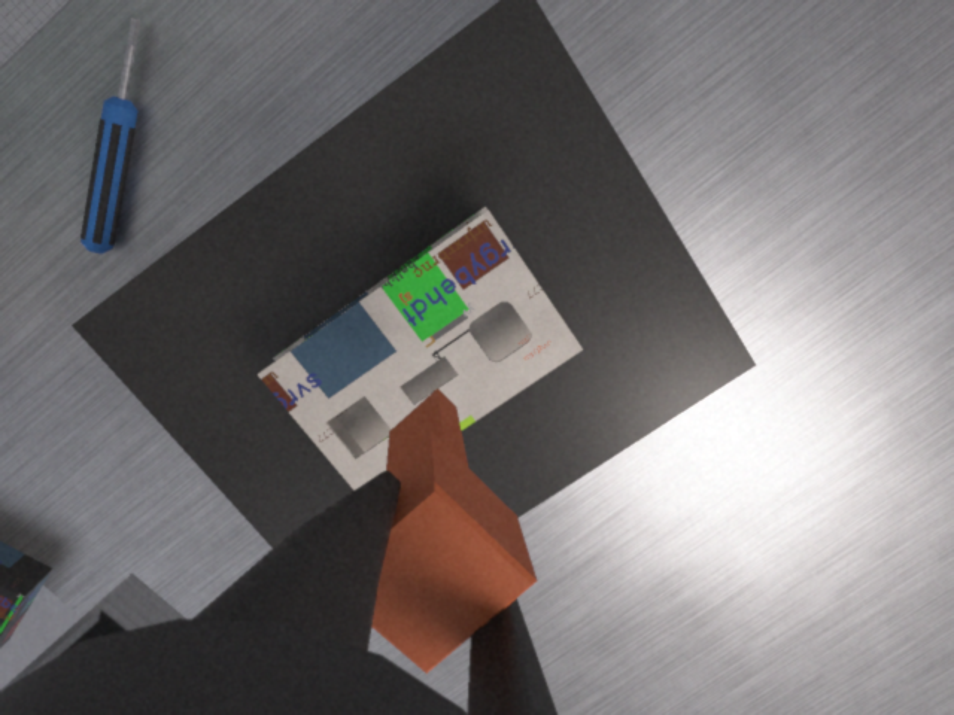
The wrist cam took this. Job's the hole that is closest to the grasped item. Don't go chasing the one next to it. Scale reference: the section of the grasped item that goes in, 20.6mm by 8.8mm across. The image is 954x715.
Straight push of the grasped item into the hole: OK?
Not yet. Tilt the grasped item's rear end 3.3 degrees to the left, pivoting on its tip. Roll it 6.9 degrees clockwise, as seen from its rear end. Move the grasped item 1.6 mm further from the camera. Then push it straight in.
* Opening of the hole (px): (429, 380)
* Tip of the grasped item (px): (423, 419)
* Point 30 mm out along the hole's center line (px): (425, 407)
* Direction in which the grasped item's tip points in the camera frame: [-0.10, -0.26, 0.96]
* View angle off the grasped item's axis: 20.2 degrees
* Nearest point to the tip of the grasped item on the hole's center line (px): (423, 424)
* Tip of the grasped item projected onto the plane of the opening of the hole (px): (428, 376)
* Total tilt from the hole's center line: 3.5 degrees
